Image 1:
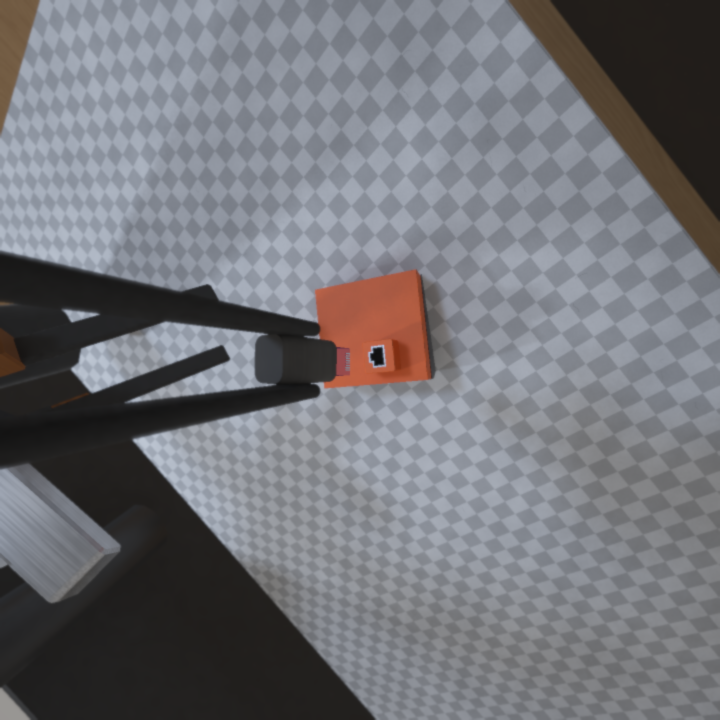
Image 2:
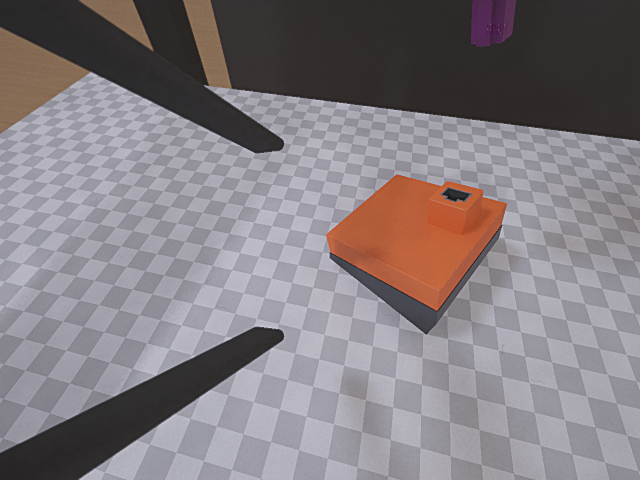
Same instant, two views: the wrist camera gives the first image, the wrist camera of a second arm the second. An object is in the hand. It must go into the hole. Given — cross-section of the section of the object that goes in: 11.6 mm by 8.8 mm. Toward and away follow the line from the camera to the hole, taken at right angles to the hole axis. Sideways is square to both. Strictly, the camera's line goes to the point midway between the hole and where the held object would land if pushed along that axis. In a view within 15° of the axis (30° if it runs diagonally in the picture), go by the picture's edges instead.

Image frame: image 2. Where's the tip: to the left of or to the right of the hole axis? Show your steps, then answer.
Tip at (490, 39), hole at (456, 194)
Gap along the axis ≈ 69.1 mm
Pushed straight in, it lands at (467, 192)
Its miss has a component of 10.6 px to the right
Scale that way ≈ 2.06 px/mm
Offset = 10.6 / 2.06 = 5.1 mm
Answer: Right
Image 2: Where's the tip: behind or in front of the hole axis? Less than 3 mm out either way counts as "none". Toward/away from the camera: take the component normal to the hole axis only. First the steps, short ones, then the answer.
Image 2: tip at (490, 39), hole at (456, 194)
Image 1: tip at (343, 361), hole at (378, 356)
Let g be the gap along the axis, d the offset away from image 2's camera, and s the offset to the right in image 2
s ≈ 5.1 mm
In image 2 it looks 57.9 mm out along the axis: 0.82 g + 0.58 d - 0.01 s = 57.9
In image 1 it looks 14.9 mm out along the axis: 0.28 g - 0.83 d - 0.48 s = 14.9
Solving: g = 69.0 mm, d = 2.4 mm
Answer: none
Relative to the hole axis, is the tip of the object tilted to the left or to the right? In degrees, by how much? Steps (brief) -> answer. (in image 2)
Tip at (490, 39)
10 mm back along its center line: (493, 8)
If it were straight, that would be at (496, 6)
The difference has a component of 2.7 px to the left
At about 3.31 px/mm, that's 2.7 / 3.31 = 0.8 mm
Its tail end leans asin(0.8 / 10) = 5° that way, so its tip points to the right
Answer: 5 deg right
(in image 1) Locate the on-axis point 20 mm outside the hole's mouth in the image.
(368, 355)
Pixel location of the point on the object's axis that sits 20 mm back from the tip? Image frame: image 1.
(316, 360)
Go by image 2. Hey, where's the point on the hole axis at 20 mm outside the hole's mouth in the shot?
(460, 160)
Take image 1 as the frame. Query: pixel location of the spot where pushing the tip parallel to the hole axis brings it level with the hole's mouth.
(385, 361)
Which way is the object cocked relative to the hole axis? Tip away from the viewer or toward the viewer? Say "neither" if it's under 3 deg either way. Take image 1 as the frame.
Toward
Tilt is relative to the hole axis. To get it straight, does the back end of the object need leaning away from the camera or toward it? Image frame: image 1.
Toward the camera
